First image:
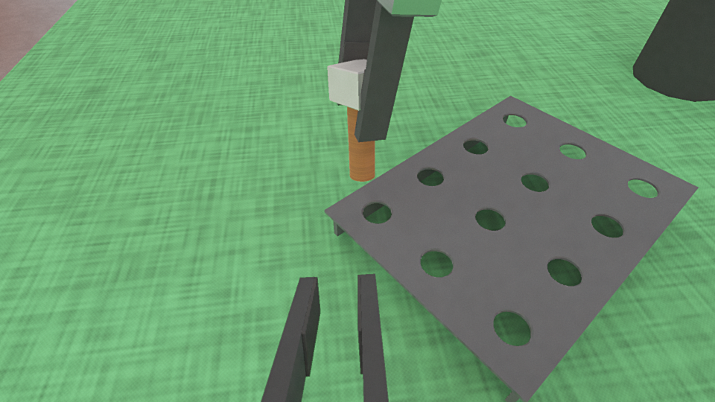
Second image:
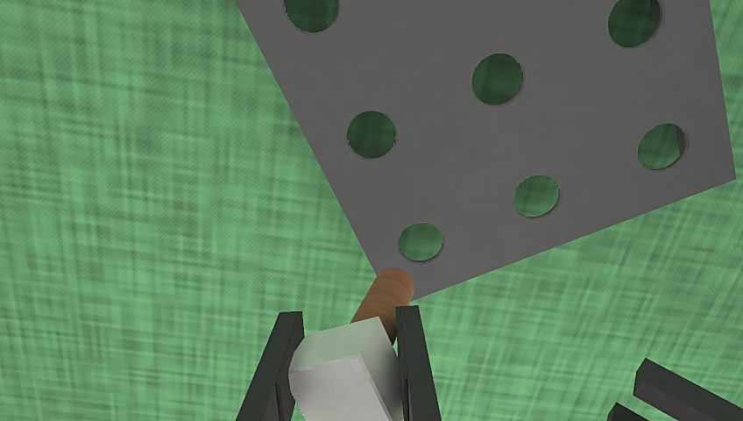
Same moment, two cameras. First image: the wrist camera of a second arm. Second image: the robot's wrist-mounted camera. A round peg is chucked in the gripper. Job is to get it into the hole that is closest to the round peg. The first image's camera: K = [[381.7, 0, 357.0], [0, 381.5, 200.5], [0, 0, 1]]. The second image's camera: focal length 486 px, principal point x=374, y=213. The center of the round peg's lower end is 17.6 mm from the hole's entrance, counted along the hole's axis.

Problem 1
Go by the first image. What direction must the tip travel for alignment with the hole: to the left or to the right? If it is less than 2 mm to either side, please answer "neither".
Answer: Right

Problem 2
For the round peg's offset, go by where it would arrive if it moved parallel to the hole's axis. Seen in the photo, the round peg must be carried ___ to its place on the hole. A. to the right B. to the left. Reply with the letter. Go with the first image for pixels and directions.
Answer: A

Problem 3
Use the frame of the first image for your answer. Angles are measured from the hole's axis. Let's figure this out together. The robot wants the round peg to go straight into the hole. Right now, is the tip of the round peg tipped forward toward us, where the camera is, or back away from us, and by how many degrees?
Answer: Forward toward us, 16 degrees.

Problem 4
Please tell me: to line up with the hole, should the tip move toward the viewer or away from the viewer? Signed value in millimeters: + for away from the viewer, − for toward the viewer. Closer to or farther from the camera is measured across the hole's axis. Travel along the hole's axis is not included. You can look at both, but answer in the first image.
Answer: -7.2

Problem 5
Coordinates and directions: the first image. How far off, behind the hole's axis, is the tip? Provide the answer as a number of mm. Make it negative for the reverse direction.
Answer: +7.2
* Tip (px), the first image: x=362, y=175
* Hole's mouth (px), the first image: x=377, y=211
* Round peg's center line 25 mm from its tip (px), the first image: x=361, y=125
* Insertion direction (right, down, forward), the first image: [0.00, 0.67, 0.74]
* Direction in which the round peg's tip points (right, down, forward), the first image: [0.03, 0.85, 0.52]
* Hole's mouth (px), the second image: x=420, y=243
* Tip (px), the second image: x=394, y=286
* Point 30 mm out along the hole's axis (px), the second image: x=431, y=295
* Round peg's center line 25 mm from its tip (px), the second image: x=371, y=333
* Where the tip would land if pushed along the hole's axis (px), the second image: x=391, y=257
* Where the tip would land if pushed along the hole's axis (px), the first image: x=362, y=200

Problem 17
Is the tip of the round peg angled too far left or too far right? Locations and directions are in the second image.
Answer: Too far right

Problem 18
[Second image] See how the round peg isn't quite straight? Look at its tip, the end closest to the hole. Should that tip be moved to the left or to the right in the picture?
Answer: Left
